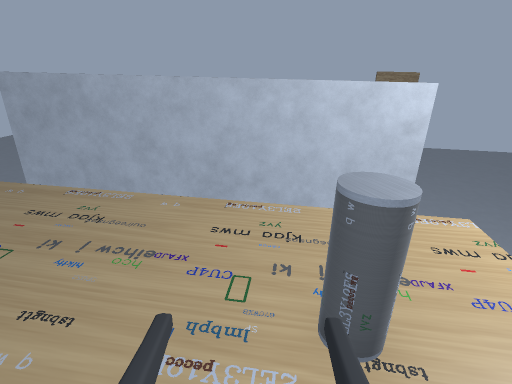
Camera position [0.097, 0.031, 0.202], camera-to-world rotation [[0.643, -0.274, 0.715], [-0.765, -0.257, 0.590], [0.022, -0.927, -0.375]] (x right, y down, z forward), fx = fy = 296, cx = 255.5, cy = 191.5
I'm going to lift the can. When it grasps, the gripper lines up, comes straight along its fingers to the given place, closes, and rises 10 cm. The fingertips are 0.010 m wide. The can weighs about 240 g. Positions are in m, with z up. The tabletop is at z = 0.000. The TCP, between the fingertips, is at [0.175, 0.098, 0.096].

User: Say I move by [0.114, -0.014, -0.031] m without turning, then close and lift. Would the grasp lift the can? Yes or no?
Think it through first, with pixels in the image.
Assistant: Open fingertips: [317, 271] and [410, 273]
Their height above the table: 0.066 m
Way in: clear.
The fingers overlap it by 0.022 m from their tips.
Width at the pads: 0.051 m
Once gripped, the pads press on it about 10° from head-on.
Weight: about 240 g
Center of mass: [362, 267]
The pads can hold that.
Answer: Yes
